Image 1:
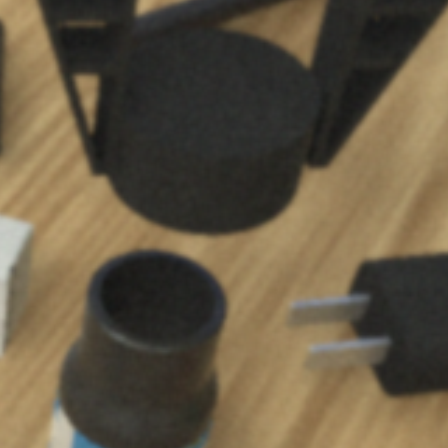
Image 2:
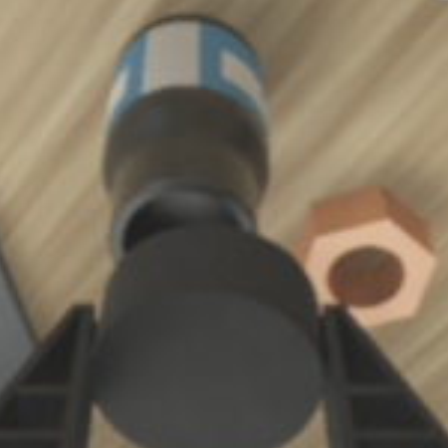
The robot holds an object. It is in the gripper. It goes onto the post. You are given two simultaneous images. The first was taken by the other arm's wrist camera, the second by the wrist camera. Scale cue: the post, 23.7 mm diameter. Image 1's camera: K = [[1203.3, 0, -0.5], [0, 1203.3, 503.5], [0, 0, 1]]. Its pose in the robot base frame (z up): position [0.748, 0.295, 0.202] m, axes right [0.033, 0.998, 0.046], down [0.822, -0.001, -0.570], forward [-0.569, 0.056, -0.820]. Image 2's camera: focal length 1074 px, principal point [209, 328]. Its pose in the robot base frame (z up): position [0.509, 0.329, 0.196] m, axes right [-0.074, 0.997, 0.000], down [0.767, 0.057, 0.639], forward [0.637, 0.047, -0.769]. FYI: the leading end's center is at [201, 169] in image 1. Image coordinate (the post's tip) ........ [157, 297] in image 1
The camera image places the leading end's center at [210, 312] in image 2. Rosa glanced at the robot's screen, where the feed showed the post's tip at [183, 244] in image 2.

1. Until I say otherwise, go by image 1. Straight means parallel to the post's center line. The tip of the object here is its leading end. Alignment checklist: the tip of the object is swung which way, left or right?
right

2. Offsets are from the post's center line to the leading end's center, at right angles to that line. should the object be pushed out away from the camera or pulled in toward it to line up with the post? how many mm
pulled in toward the camera, 5.7 mm

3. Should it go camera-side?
Yes.
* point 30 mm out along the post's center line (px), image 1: [189, 150]
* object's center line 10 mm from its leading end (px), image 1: [211, 115]
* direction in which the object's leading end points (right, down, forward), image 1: [0.00, 0.57, 0.82]
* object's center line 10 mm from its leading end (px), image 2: [207, 361]
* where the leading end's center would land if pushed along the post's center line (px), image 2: [210, 220]
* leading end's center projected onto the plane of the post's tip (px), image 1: [177, 276]
